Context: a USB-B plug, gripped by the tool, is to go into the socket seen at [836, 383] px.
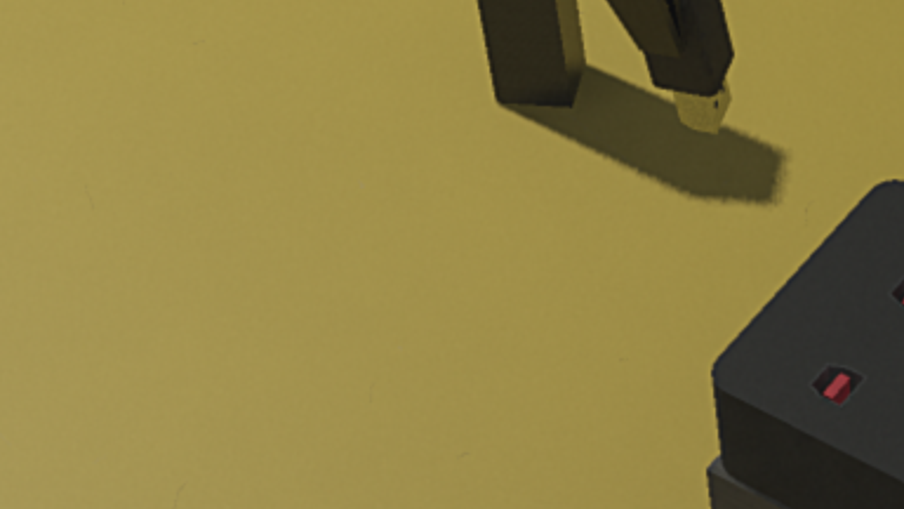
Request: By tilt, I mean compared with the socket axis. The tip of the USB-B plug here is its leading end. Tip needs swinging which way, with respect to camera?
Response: Toward the camera.
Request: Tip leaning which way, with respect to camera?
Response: Away from the camera.
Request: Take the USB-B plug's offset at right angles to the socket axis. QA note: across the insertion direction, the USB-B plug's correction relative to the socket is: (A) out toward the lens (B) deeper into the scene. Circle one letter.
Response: B
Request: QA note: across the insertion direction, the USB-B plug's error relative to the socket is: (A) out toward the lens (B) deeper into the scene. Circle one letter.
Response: A
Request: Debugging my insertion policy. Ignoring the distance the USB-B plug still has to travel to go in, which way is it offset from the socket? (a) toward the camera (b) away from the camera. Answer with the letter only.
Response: a
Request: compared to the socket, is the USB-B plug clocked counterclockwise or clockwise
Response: counterclockwise
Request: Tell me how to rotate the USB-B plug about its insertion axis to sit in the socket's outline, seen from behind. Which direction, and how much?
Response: Clockwise, 15 degrees
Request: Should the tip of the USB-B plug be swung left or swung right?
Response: It should be swung left.
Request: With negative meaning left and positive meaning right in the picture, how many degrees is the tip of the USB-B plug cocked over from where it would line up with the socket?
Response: 6°
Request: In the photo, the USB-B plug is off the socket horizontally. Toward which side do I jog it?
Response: The right side
